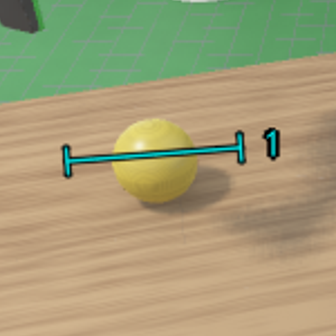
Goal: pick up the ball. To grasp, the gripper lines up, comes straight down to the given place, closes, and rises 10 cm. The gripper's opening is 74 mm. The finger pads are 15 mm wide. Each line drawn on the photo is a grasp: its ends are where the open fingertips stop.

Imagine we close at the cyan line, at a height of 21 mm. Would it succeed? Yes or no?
Yes
